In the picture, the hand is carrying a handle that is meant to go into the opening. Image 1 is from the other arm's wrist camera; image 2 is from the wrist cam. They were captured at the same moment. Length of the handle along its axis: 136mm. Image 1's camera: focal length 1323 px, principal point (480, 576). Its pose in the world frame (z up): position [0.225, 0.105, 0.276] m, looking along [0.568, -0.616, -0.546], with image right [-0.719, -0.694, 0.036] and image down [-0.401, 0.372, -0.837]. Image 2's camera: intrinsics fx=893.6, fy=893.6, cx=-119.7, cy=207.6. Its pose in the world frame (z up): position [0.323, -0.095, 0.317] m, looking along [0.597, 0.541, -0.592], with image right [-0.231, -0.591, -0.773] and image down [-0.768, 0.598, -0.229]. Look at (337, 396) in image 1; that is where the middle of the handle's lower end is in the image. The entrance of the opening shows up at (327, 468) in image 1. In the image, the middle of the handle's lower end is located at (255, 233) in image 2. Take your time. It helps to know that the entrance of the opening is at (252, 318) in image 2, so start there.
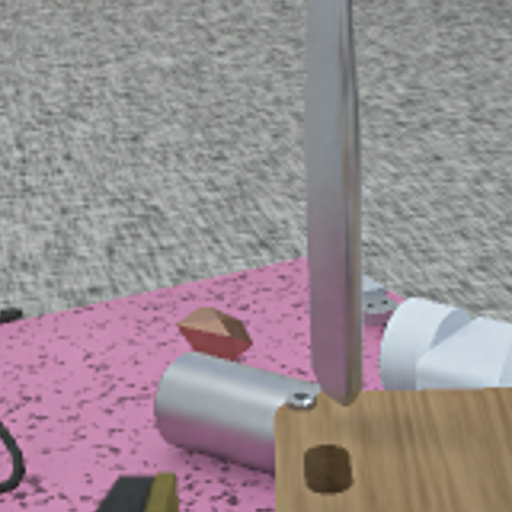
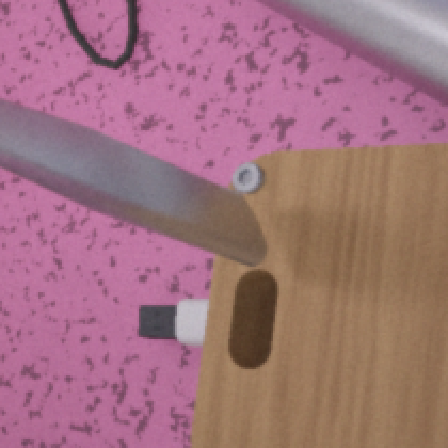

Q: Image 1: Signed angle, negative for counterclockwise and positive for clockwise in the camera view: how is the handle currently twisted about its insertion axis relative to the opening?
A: -28.3°
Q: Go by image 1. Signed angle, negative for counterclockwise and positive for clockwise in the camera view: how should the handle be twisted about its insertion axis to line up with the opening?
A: 28.3°
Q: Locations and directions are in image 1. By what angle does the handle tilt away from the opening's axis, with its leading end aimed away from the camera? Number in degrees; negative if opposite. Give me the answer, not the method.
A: 0.2
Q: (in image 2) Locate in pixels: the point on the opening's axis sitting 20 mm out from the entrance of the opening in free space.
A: (192, 301)
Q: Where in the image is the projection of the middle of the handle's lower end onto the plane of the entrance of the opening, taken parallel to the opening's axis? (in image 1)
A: (338, 431)
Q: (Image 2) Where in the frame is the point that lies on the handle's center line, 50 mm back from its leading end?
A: (80, 164)
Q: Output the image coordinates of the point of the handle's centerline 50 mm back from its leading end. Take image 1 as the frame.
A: (331, 128)
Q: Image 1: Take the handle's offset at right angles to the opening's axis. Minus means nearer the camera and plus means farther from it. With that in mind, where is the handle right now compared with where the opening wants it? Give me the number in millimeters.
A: +14.9 mm
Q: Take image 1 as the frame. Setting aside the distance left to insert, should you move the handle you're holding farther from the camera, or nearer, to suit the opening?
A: Nearer
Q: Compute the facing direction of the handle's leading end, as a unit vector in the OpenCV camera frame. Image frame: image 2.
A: [0.77, 0.23, 0.60]
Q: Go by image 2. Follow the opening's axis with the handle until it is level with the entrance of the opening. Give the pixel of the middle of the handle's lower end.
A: (275, 242)
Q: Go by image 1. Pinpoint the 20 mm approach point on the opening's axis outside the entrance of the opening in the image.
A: (324, 368)
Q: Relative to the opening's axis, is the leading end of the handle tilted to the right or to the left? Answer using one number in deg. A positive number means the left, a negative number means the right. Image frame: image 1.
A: 0.2
